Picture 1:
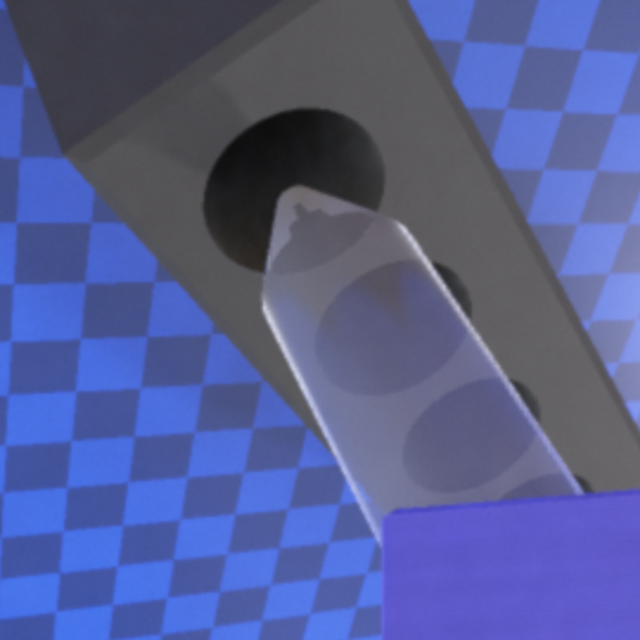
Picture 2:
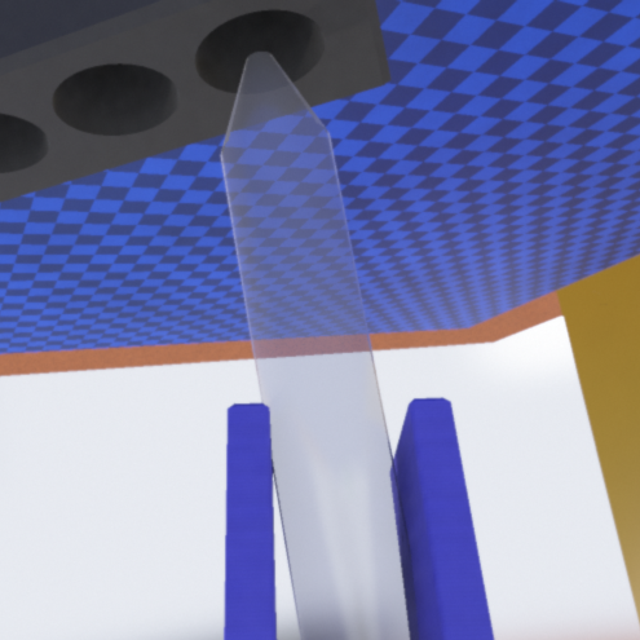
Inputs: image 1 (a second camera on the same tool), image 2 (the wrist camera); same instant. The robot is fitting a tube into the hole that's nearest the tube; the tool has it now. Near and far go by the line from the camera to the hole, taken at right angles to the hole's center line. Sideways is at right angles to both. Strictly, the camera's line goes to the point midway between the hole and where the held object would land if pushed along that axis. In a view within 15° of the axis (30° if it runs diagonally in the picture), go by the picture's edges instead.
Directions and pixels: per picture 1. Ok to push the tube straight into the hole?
Yes. It's lined up and straight, so slide it straight in.
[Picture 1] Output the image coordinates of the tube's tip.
(296, 203)
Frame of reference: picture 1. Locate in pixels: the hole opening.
(296, 194)
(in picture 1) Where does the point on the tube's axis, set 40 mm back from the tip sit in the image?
(427, 429)
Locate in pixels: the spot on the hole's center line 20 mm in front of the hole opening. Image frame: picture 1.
(355, 295)
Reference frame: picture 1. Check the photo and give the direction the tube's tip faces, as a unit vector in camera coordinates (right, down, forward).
[-0.38, -0.66, 0.65]
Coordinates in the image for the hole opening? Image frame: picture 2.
(260, 55)
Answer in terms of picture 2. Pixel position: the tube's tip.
(259, 60)
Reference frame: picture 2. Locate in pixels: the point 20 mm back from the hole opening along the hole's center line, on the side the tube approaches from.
(280, 166)
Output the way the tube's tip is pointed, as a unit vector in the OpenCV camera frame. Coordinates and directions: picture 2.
[-0.16, -0.97, 0.18]
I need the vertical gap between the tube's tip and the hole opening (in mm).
1.1 mm
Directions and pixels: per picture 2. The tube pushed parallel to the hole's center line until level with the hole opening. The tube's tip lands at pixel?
(258, 54)
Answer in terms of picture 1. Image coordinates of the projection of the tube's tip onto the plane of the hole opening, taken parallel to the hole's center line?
(293, 198)
